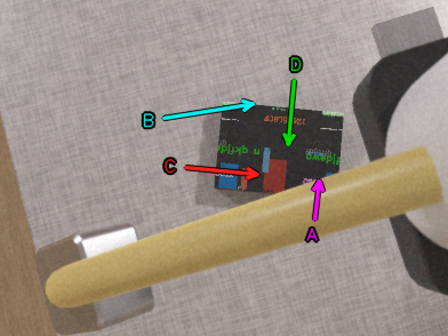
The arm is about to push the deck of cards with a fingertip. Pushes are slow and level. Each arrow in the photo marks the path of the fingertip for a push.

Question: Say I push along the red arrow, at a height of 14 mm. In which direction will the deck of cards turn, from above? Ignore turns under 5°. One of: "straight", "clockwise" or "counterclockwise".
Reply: counterclockwise
